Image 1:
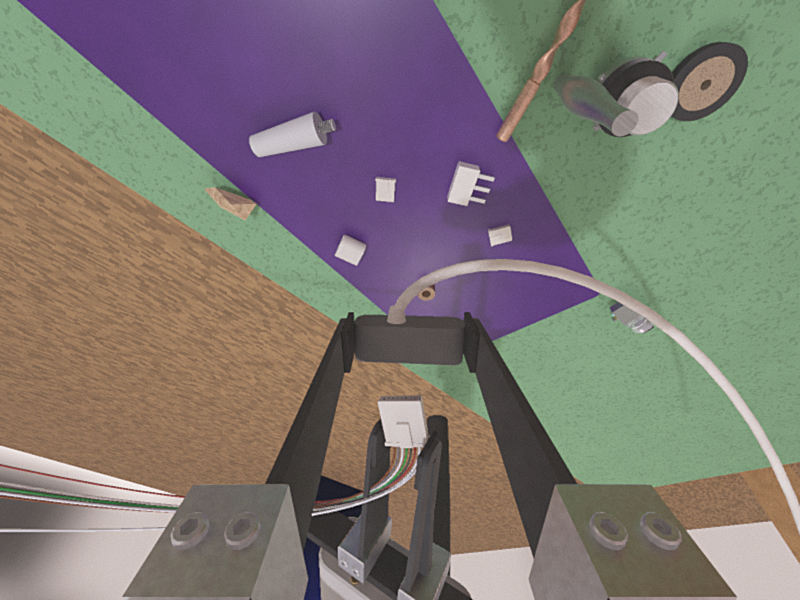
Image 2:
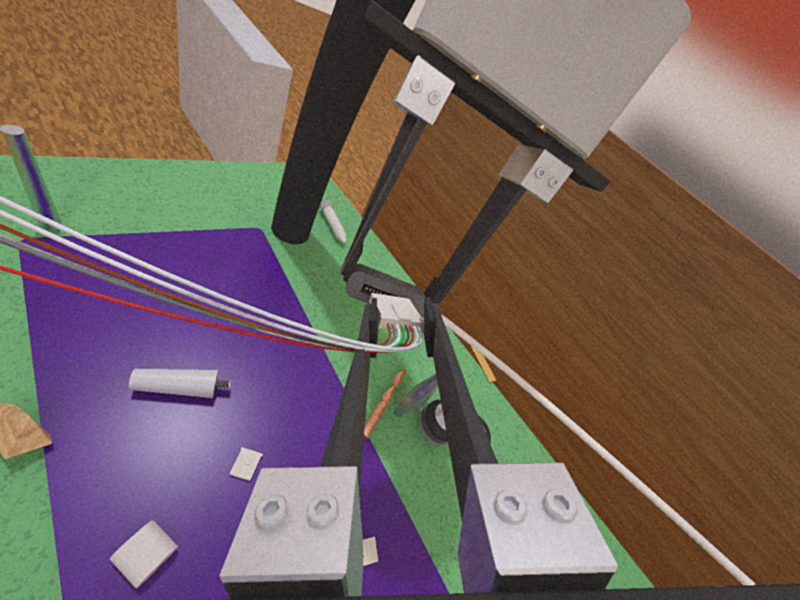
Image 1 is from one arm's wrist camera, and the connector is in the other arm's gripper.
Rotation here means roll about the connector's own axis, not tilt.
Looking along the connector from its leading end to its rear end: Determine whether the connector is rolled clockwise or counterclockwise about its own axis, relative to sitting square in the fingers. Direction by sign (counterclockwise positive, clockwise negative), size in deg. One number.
17
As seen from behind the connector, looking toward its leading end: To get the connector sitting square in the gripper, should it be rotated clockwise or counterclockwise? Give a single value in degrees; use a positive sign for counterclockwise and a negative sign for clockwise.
17
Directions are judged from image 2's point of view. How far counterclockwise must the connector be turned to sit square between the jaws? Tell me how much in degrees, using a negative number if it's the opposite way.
17
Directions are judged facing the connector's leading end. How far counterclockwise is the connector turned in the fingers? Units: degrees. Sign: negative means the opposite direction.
17
